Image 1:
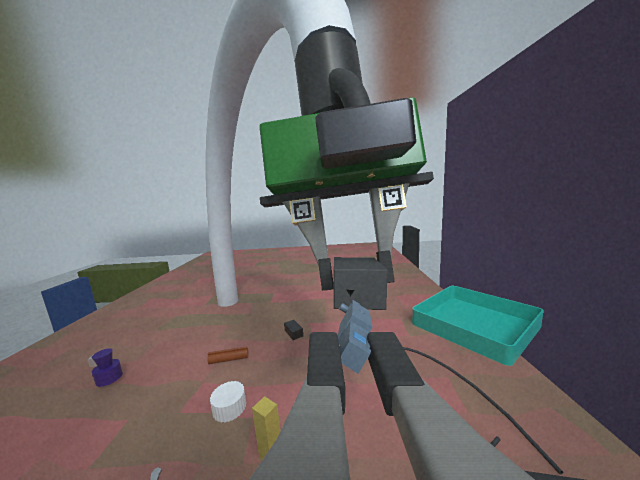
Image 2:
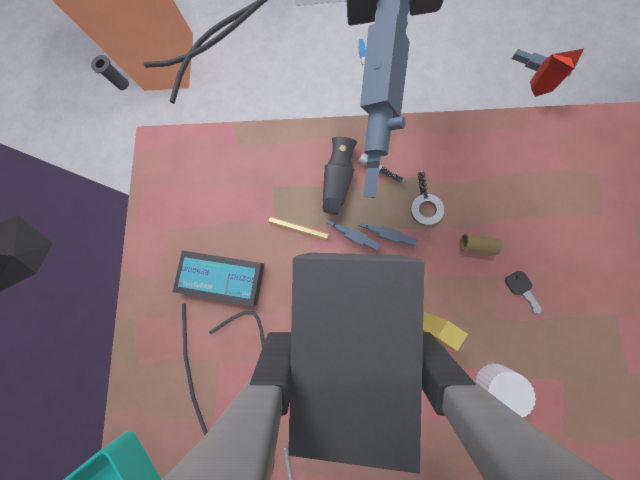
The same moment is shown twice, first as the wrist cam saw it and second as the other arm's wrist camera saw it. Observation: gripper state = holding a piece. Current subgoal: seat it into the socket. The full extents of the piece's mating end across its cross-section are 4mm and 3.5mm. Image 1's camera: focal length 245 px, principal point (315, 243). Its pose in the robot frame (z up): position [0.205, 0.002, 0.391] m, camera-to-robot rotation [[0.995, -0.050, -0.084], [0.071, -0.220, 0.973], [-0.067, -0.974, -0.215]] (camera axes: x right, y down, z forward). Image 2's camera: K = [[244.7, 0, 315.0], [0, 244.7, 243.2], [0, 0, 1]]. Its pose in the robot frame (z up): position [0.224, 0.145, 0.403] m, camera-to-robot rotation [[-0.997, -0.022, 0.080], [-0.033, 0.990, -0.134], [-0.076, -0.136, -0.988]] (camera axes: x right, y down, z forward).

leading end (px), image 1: (354, 303)
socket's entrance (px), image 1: (350, 292)
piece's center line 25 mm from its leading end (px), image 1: (354, 317)
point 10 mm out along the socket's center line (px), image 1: (351, 297)
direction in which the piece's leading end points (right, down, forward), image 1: [0.16, 0.00, 0.99]
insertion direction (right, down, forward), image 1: [0.08, -0.09, 0.99]
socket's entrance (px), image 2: (374, 255)
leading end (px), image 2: (371, 197)
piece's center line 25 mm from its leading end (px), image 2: (381, 109)
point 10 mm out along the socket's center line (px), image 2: (375, 221)
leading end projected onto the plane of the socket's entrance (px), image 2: (369, 255)
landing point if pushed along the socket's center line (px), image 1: (352, 293)
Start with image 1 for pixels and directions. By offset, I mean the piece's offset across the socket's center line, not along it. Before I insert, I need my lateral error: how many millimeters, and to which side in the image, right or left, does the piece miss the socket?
1.0 mm, right
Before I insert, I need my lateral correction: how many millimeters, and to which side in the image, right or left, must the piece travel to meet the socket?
1.0 mm, left
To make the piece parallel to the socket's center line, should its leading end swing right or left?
left
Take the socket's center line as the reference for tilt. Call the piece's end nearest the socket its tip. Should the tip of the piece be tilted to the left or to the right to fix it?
The tip should be tilted to the left.
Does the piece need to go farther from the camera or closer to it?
Closer to the camera, by 1.2 mm.
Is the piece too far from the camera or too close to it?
Too far from the camera, by 1.2 mm.
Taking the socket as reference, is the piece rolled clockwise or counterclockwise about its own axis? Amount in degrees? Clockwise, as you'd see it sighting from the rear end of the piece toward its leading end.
Can't tell exactly from this view: somewhere between 45° clockwise and 10° clockwise. I'd look again from closer, or from another side.
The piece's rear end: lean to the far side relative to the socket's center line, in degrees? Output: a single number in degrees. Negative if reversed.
-6
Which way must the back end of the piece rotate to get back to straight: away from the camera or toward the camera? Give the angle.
Away from the camera, 6°
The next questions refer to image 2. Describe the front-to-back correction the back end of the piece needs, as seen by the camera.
Leaning away from the camera
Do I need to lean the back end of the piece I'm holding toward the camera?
No.
